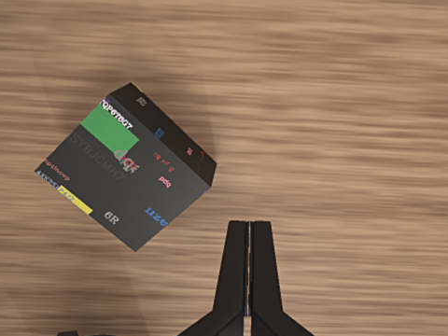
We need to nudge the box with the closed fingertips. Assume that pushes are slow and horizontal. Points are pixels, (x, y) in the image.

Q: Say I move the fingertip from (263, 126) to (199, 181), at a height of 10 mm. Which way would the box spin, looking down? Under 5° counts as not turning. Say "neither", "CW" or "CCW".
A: CW
